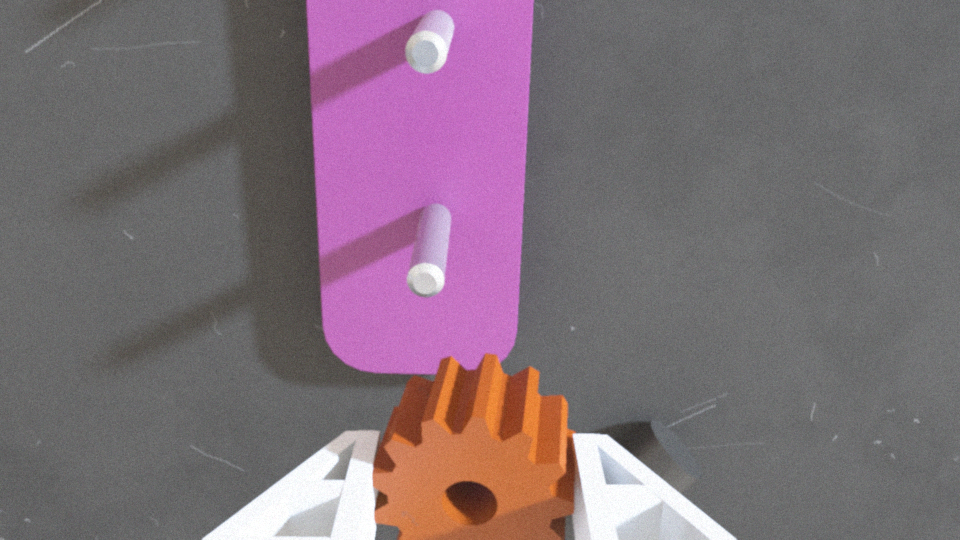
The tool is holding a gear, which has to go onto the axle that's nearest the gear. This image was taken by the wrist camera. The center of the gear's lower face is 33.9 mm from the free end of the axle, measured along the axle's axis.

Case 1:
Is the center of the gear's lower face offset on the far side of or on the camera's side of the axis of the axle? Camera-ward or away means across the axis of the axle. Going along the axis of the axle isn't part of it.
Far side
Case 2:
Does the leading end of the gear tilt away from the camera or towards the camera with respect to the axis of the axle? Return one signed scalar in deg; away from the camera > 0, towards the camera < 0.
-2
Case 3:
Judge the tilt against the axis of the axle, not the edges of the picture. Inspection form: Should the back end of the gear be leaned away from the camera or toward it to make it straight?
The back end should be leaned 2° toward the camera.
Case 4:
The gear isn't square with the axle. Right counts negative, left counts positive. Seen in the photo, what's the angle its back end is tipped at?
6°
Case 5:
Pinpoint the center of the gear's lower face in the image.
[482, 432]
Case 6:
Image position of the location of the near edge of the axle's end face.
[425, 272]
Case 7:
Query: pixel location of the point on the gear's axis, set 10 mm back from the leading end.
[473, 484]
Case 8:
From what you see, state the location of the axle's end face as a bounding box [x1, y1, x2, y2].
[413, 272, 436, 293]
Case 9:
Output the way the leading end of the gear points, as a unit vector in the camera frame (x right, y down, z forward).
[0.11, -0.41, 0.90]
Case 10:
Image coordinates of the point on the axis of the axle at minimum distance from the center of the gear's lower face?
[407, 393]
